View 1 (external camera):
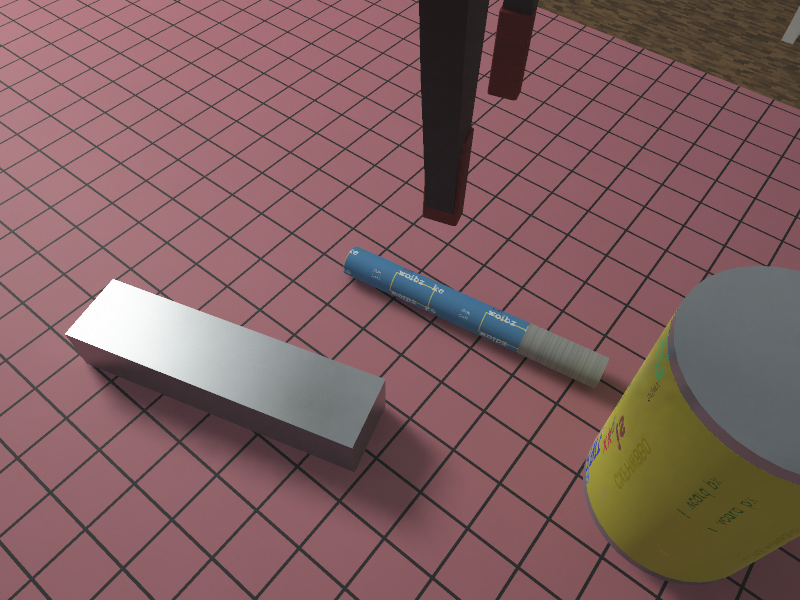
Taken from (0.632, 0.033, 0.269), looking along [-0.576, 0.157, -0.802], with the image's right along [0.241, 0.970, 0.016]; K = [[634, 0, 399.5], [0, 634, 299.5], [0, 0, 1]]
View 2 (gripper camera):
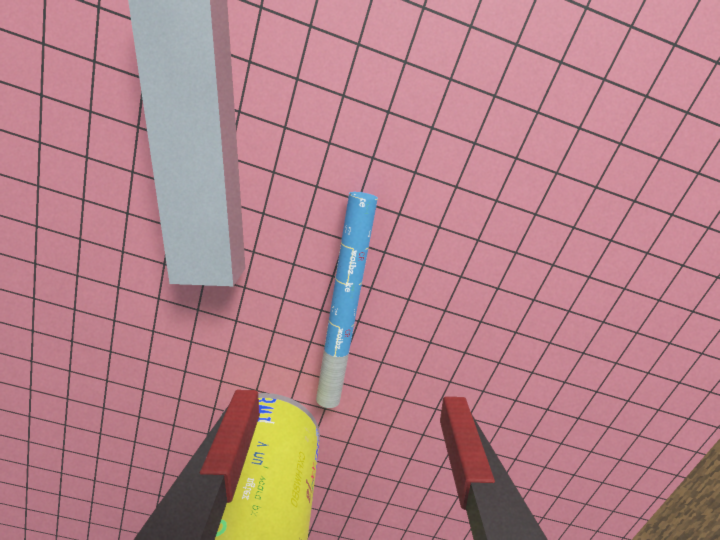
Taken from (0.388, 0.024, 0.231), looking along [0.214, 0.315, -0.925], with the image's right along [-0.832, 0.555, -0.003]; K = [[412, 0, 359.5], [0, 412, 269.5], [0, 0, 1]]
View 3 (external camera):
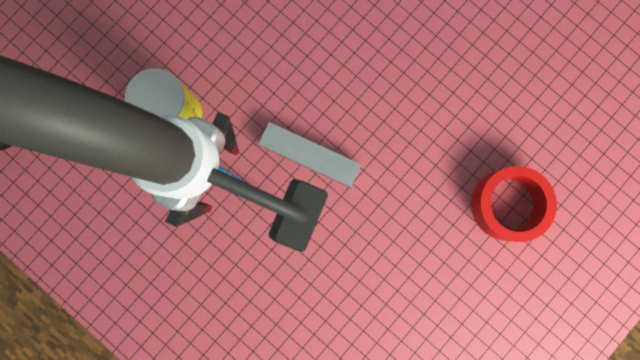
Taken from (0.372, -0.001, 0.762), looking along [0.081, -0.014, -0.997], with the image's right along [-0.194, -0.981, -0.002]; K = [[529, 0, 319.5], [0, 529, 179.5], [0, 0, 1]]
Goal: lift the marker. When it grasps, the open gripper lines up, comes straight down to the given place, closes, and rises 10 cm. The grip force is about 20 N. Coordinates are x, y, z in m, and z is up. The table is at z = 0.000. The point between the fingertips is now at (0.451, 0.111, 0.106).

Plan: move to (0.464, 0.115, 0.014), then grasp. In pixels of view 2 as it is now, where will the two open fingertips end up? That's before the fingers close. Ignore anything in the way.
(281, 311) and (397, 315)

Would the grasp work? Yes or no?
No

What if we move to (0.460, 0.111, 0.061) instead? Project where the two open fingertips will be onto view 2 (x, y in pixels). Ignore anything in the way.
(266, 347) and (408, 352)

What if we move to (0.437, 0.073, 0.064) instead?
(250, 266) and (408, 272)

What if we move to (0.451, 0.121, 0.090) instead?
(282, 393) and (445, 398)

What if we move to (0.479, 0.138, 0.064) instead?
(268, 408) and (403, 412)

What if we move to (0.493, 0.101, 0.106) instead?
(160, 433) and (335, 438)

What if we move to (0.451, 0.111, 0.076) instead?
(274, 357) and (428, 362)

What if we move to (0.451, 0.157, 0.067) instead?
(334, 410) and (471, 414)
